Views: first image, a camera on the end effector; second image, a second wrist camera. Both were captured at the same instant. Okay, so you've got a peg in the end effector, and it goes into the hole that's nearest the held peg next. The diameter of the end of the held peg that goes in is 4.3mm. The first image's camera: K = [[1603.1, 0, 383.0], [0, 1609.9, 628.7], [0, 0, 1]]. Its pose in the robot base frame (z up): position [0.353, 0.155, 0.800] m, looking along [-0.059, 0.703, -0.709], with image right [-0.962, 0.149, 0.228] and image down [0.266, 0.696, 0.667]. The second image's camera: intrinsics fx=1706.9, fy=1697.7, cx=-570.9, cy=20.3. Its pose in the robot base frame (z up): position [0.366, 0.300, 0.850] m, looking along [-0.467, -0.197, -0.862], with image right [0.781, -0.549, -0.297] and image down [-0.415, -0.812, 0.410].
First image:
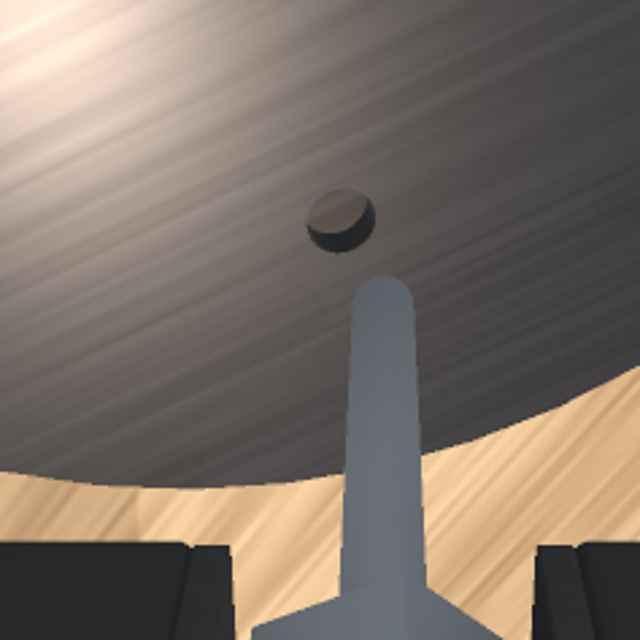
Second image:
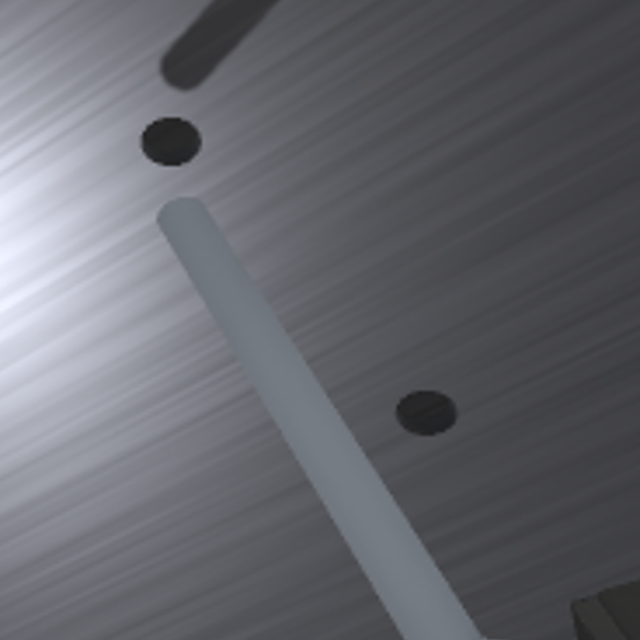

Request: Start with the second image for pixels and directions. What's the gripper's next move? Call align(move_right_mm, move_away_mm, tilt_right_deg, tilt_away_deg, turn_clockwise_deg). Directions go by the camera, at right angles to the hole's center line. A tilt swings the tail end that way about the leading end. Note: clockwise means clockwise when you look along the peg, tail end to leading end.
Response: align(0.1, -0.5, -15, -11, 0)
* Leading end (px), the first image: (383, 305)
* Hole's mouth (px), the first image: (341, 221)
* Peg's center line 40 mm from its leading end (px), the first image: (382, 582)
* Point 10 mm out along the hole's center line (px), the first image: (370, 289)
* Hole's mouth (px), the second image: (170, 142)
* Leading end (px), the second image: (181, 215)
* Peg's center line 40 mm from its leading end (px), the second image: (398, 566)
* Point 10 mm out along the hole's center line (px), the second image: (179, 193)
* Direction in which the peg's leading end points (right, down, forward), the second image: [0.00, -0.52, 0.86]
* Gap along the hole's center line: 13 mm
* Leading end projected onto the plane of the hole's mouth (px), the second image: (170, 146)
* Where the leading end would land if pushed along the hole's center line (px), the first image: (344, 215)
